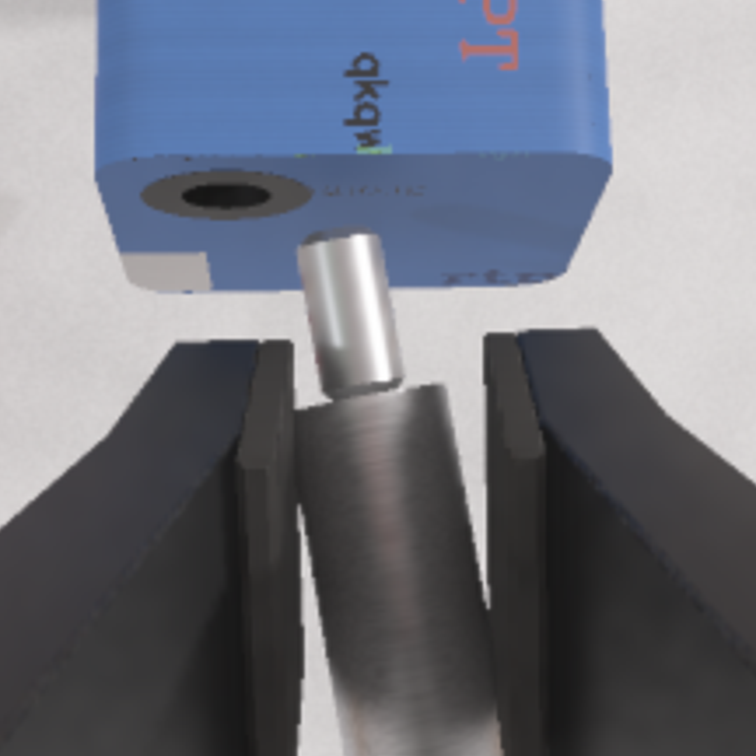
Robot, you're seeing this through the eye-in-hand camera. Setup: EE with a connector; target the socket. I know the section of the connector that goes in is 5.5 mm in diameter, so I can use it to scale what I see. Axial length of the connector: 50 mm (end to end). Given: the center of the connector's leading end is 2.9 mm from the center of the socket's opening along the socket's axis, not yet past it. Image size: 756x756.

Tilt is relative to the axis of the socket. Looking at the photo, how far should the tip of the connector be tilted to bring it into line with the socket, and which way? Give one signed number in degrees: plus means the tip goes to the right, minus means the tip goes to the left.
9°
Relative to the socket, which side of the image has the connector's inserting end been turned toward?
Left
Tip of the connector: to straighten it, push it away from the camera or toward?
Away
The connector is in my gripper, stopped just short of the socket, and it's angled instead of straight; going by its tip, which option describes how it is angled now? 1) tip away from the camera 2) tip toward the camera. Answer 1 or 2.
2
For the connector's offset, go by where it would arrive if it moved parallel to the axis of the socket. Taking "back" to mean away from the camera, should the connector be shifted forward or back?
back
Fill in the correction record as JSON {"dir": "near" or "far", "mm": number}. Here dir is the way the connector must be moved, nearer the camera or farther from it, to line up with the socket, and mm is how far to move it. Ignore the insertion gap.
{"dir": "far", "mm": 1.2}
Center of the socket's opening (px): (226, 195)
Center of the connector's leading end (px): (335, 231)
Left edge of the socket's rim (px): (181, 196)
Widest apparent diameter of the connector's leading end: 59 px
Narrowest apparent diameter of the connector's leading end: 7 px
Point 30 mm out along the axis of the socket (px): (228, 663)
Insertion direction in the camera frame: [-0.05, -0.96, 0.28]
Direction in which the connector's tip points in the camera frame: [-0.19, -0.98, 0.10]
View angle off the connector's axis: 83°
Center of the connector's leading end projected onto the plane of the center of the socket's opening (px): (335, 189)
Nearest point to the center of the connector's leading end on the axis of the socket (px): (226, 237)
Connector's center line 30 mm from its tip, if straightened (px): (345, 704)
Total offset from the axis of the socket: 7.1 mm
